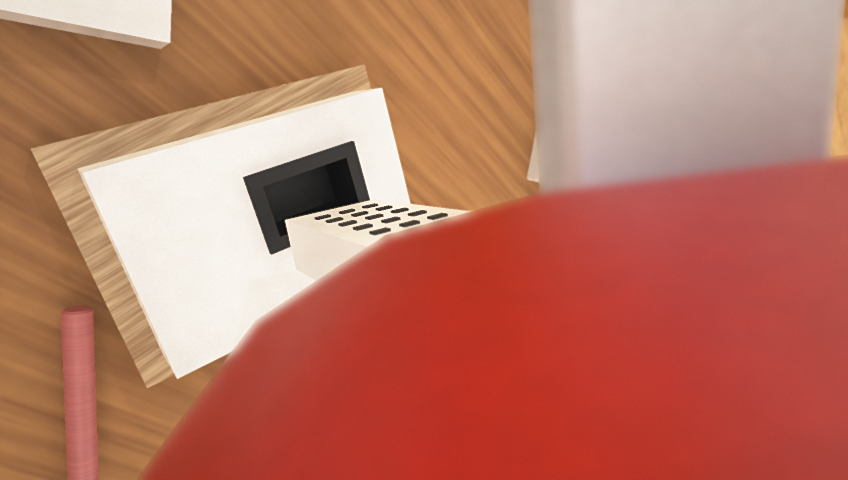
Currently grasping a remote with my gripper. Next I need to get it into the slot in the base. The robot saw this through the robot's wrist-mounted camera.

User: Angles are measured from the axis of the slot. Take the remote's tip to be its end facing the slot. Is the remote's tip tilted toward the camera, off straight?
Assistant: No.
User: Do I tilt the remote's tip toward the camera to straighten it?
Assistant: Yes.
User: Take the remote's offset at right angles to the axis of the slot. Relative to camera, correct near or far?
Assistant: Far
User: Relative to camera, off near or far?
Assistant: Near
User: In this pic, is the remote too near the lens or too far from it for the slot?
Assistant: Too near
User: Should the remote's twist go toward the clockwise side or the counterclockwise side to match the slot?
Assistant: counterclockwise
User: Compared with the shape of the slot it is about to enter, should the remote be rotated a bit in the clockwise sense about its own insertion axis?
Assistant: No
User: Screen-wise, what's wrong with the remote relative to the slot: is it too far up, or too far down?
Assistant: It's too far down on the screen.
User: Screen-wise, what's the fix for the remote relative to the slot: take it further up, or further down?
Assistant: Take it further up on the screen.
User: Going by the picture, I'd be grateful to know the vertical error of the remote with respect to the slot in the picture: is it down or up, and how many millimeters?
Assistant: Down, 12 mm
